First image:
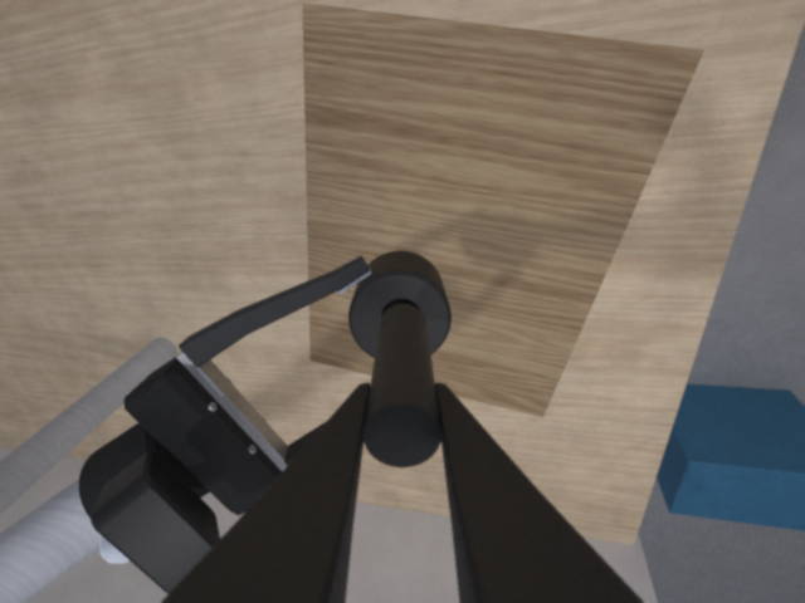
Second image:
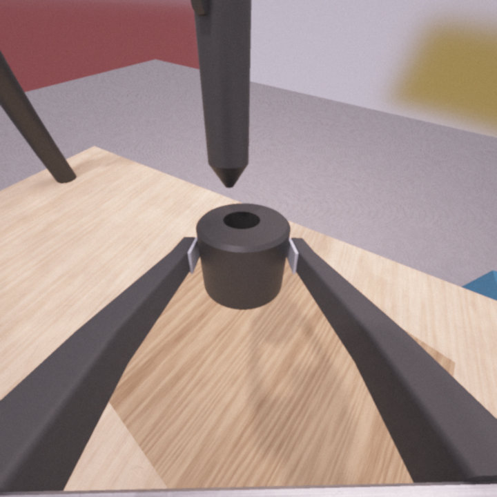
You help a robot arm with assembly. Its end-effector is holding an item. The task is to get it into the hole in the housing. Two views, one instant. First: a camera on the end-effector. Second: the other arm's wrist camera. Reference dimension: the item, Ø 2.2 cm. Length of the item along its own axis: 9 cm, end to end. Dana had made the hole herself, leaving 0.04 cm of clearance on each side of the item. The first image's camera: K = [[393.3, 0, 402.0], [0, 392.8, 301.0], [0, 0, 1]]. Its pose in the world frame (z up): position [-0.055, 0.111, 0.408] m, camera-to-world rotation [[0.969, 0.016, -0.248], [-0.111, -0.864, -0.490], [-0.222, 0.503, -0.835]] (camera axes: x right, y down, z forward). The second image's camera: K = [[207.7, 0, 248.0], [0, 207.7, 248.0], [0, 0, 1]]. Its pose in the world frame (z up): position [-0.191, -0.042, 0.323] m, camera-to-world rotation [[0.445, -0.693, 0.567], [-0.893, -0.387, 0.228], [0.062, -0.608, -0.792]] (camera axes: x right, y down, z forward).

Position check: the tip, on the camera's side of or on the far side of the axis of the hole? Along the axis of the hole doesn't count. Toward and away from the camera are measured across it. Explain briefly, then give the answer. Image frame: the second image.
The second image: tip at (229, 186), hole at (241, 219)
The first image: tip at (403, 315), hole at (401, 317)
Let g be the gap along the axis, d the offset away from the second image's camera, and s the offset to the right in the second image
s ≈ -7.0 mm
In the second image it looks 19.0 mm out along the axis: 0.88 g + 0.47 d + 0.01 s = 19.0
In the first image it looks 0.9 mm across the axis (right is positive): 0.82 d + 0.57 s = 0.9
Solving: g = 18.5 mm, d = 6.0 mm
Final answer: far side
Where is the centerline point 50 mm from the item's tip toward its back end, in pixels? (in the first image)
(402, 365)
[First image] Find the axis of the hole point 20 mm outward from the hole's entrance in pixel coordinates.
(401, 333)
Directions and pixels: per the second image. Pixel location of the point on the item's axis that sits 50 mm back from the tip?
(225, 74)
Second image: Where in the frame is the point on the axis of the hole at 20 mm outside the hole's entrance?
(241, 187)
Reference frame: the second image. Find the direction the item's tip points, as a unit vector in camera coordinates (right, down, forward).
[-0.02, 0.81, 0.59]
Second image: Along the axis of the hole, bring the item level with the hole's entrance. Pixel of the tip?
(230, 215)
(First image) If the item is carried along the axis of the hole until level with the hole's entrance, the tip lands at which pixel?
(403, 302)
